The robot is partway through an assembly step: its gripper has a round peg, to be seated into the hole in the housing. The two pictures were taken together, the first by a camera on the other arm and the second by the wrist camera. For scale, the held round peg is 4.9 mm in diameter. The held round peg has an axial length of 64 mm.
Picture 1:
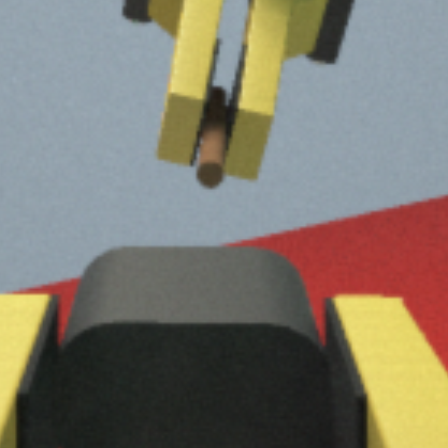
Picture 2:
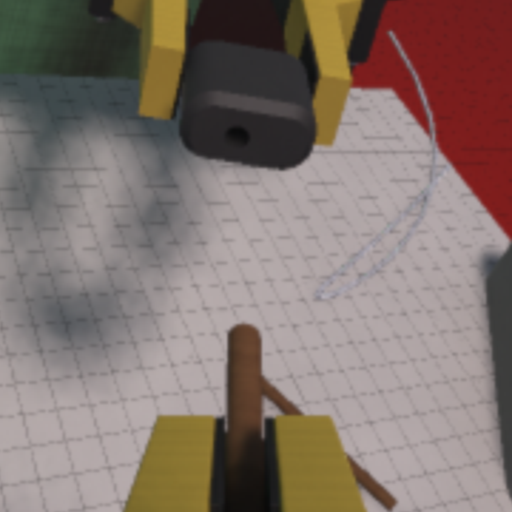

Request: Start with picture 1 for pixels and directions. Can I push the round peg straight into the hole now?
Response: Not yet. Tilt the round peg's back end 2.6° left, pivoting on its tip. Shift the round peg 1 mm left and 2 mm away from the camera. Then guide it straight in.
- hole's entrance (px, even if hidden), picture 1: (210, 310)
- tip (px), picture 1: (210, 174)
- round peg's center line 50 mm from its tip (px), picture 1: (216, 109)
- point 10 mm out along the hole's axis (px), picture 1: (209, 281)
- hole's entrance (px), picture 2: (236, 137)
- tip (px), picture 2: (244, 336)
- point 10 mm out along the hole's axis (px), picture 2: (238, 164)
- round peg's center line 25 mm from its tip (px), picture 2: (244, 475)
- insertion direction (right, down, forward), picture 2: [-0.02, -0.45, 0.89]
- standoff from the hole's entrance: 59 mm
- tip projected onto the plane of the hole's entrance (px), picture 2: (233, 129)
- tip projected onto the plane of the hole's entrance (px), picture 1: (219, 297)
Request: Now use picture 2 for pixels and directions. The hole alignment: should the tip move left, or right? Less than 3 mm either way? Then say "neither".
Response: neither
